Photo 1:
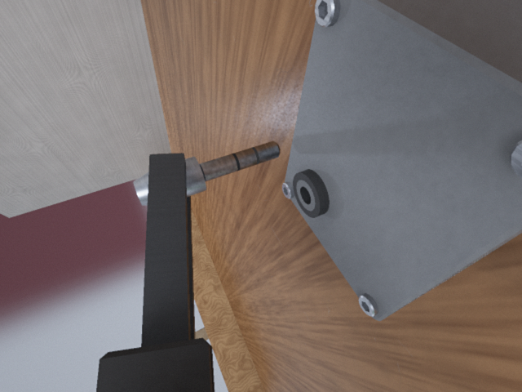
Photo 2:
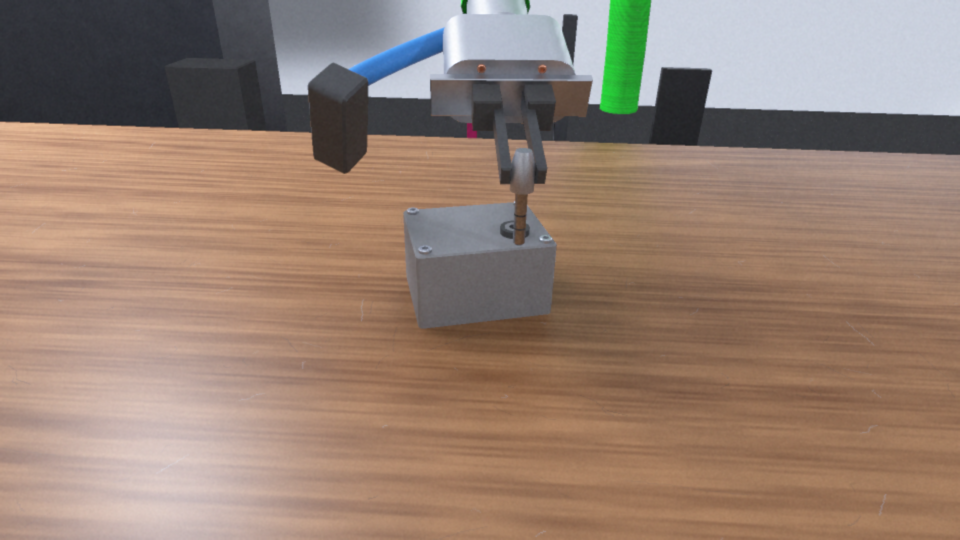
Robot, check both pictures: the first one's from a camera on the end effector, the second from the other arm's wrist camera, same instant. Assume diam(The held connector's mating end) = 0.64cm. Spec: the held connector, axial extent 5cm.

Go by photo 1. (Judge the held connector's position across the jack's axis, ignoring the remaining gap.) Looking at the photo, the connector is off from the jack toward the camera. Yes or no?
No

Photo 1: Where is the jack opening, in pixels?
x=305, y=195

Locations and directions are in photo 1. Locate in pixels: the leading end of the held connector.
x=277, y=148

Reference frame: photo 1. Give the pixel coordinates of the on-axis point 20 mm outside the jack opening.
x=253, y=216

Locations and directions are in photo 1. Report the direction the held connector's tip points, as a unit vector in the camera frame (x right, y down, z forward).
[0.89, -0.33, 0.31]

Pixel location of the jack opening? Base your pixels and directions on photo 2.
x=514, y=226

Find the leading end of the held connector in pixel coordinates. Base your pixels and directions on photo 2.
x=518, y=243

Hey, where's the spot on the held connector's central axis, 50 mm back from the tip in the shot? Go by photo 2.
x=524, y=151

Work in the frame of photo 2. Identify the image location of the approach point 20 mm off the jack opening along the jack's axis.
x=516, y=193

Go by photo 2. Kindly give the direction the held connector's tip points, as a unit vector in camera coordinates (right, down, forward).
[-0.02, 0.87, 0.49]

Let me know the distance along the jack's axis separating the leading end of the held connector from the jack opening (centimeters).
0.0 cm

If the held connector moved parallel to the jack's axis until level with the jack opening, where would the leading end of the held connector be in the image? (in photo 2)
x=518, y=243

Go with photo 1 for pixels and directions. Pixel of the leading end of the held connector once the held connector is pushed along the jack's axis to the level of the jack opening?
x=277, y=148

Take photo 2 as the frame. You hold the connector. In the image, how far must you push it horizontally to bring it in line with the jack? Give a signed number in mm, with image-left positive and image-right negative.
+2 mm

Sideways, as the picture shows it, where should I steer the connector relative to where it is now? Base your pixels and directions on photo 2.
Further left
